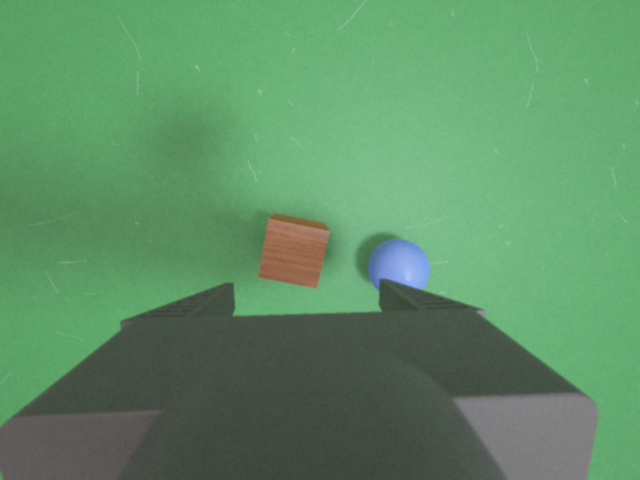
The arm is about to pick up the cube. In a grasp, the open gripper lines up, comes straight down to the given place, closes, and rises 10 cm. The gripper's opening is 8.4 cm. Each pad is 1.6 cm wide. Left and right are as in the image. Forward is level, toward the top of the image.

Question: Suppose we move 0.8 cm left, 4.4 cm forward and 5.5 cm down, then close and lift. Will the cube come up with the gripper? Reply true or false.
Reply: false

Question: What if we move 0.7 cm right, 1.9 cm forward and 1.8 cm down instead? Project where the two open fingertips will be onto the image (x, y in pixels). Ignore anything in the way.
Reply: (250, 256) and (383, 254)

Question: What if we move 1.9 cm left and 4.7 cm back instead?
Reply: (206, 369) and (345, 364)

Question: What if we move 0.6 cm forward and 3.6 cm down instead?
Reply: (246, 268) and (366, 265)

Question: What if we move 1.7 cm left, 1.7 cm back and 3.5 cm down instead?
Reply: (222, 301) and (342, 298)

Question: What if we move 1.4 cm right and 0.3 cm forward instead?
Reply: (258, 289) and (402, 285)

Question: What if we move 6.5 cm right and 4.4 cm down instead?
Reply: (338, 271) and (451, 269)

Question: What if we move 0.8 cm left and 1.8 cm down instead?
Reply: (228, 285) and (359, 282)

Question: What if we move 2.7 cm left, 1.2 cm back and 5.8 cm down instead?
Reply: (217, 282) and (326, 280)
